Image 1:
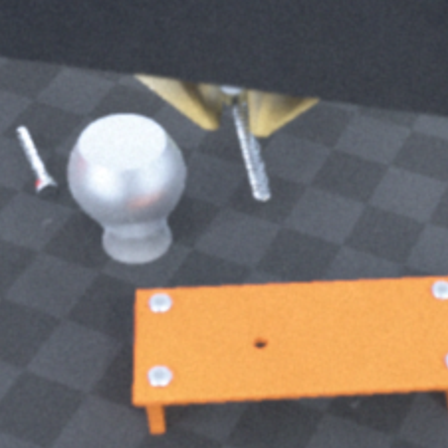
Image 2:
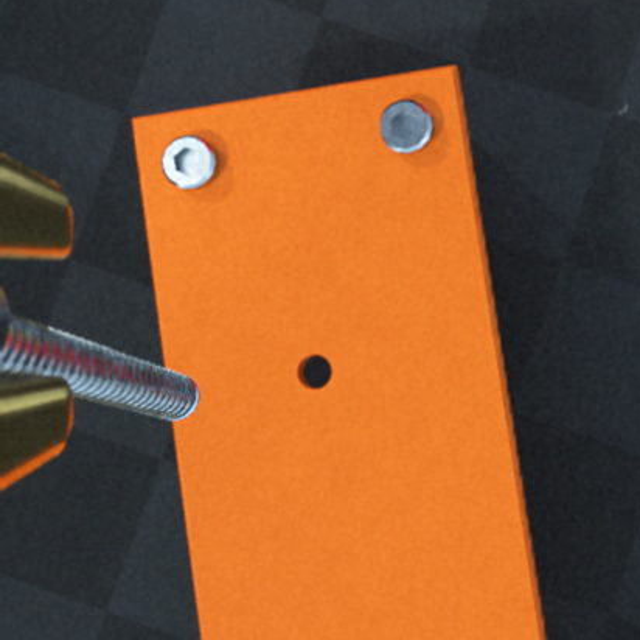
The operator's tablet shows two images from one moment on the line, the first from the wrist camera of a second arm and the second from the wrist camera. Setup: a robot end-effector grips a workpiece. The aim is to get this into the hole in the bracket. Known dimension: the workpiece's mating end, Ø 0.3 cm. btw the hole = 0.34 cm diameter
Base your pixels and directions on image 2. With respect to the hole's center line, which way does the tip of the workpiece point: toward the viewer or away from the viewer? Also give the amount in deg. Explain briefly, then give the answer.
Tip at (177, 397)
10 mm back along its center line: (100, 374)
If it were straight, that would be at (101, 404)
The difference has a component of 1.2 px away from the viewer
At about 18.39 px/mm, that's 1.2 / 18.39 = 0.1 mm
Its tail end leans asin(0.1 / 10) = 1° that way, so its tip points toward the viewer
Answer: Toward, 1°

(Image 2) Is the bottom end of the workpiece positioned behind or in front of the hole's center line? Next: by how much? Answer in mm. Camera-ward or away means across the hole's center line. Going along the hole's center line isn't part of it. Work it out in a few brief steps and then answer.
Image 2: tip at (177, 397), hole at (314, 372)
Image 1: tip at (262, 195), hole at (260, 342)
Let g be the gap along the axis, d the offset away from image 2's camera, and s the offset downward in image 2
s ≈ 1.2 mm
In image 2 it looks 8.3 mm out along the axis: 0.29 g + 0.96 d - 0.02 s = 8.3
In image 1 it looks 28.6 mm out along the axis: 0.65 g - 0.76 d - 0.05 s = 28.6
Solving: g = 40.1 mm, d = -3.4 mm
Answer: In front, 3.4 mm

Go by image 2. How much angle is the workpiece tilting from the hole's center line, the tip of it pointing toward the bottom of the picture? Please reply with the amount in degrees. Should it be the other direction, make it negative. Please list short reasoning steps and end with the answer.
Tip at (177, 397)
10 mm back along its center line: (100, 374)
If it were straight, that would be at (101, 404)
The difference has a component of 30.2 px toward the top of the picture
At about 18.55 px/mm, that's 30.2 / 18.55 = 1.6 mm
Its tail end leans asin(1.6 / 10) = 9° that way, so its tip points toward the bottom of the picture
Answer: +9
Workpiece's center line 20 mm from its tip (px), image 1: (242, 112)
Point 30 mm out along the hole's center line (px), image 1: (256, 245)
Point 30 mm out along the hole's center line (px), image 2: (188, 378)
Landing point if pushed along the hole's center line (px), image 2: (350, 382)
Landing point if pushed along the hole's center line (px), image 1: (266, 331)

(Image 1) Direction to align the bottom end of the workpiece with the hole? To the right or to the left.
Left

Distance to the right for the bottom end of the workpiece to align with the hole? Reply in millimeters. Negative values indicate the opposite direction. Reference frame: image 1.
-1.4
